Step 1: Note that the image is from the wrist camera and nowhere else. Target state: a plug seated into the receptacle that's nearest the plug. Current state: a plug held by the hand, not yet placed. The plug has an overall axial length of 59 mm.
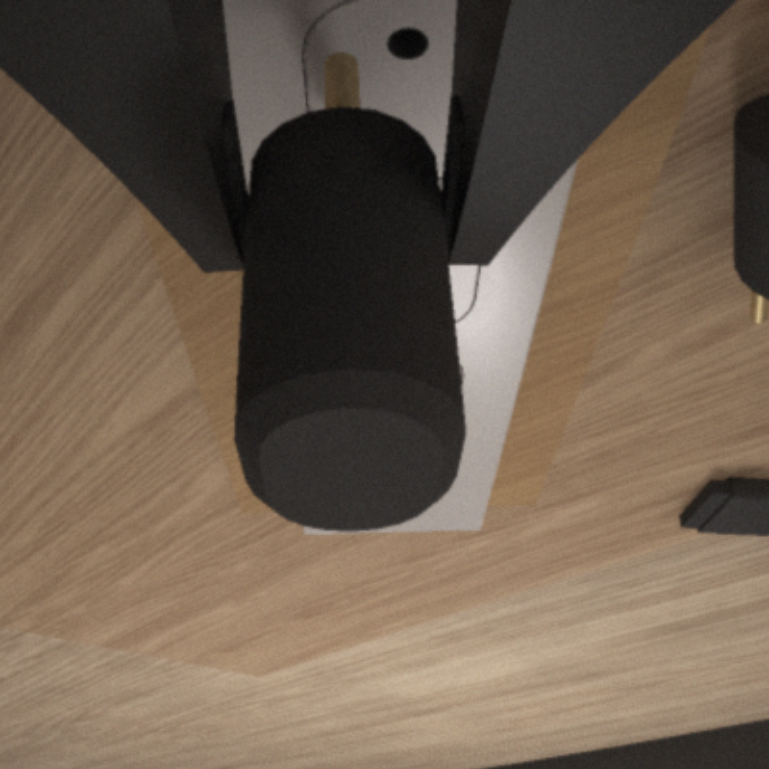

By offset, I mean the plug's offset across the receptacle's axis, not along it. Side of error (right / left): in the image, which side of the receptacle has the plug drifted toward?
Left

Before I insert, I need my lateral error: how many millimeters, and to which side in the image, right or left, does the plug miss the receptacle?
9 mm, left

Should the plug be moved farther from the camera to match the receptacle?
Yes

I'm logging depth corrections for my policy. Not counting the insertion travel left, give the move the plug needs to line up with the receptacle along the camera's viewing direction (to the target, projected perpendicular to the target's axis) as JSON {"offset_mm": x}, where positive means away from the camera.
{"offset_mm": 2}

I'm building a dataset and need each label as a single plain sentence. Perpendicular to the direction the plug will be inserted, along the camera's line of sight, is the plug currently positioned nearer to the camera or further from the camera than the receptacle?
It is positioned nearer to the camera.
